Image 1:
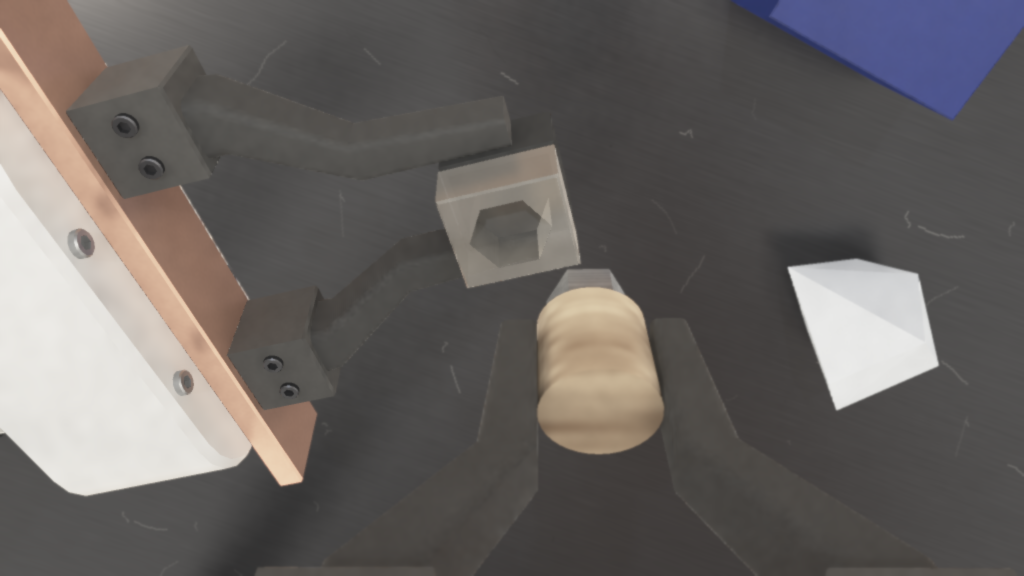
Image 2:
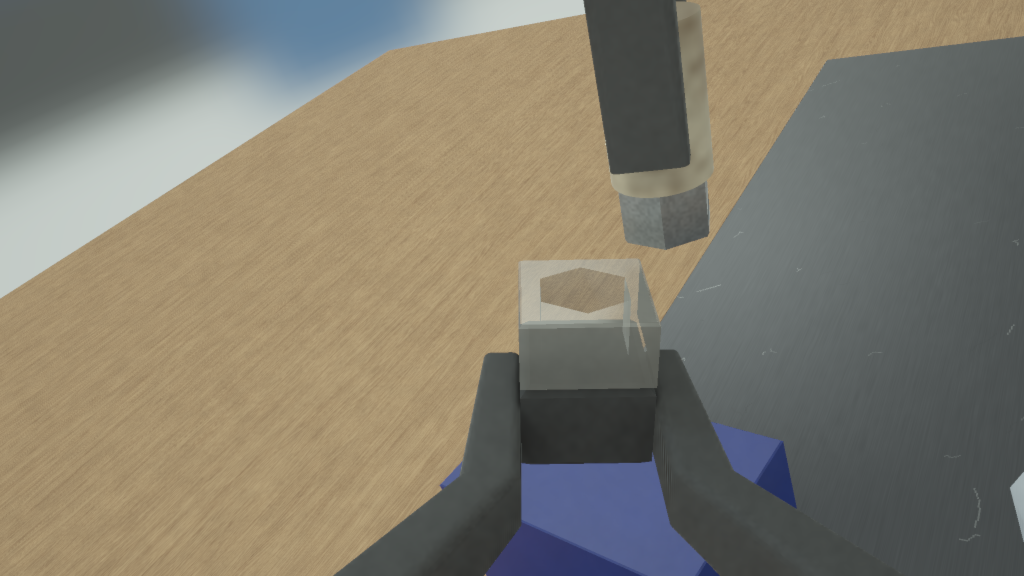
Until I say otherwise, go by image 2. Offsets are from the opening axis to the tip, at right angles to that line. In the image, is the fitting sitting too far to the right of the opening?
Yes
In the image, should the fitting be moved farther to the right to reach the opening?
No
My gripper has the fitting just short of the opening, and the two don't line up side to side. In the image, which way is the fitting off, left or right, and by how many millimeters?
Right, 11.8 mm
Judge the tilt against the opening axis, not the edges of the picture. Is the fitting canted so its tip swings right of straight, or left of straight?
Right
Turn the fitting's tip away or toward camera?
toward
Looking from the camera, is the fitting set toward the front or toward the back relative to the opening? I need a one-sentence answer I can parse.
It is set toward the back.
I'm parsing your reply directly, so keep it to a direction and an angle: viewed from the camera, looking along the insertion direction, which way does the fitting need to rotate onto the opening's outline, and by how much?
counterclockwise 13°
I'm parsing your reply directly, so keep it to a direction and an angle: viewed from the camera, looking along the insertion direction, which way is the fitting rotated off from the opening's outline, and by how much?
clockwise 13°
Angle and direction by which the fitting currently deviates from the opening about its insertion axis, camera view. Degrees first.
13° clockwise
